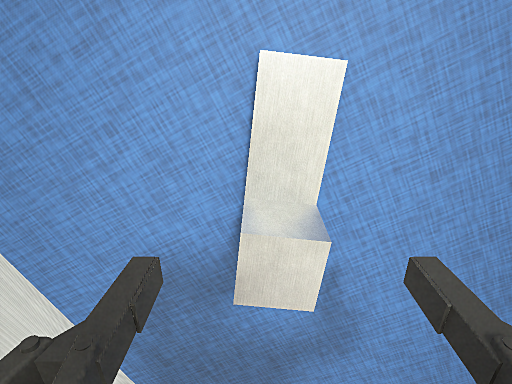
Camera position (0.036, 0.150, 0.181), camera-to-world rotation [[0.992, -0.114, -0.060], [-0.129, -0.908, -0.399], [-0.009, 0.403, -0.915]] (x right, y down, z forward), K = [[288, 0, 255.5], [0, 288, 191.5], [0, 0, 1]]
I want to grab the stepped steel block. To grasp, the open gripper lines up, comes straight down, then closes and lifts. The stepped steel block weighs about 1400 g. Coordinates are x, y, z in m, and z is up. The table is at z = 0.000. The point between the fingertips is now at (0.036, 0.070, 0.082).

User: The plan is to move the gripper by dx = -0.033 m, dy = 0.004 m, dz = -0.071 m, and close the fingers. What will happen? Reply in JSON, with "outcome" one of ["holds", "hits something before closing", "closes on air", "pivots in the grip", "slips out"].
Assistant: {"outcome": "hits something before closing"}

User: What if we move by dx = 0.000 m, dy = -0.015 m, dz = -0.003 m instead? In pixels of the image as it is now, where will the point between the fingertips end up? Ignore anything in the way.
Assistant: (285, 291)

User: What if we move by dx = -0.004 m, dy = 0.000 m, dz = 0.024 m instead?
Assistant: (276, 315)

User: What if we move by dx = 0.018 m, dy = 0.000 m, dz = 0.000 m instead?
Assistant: (326, 265)

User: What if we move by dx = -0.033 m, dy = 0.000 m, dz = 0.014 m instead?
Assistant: (201, 302)
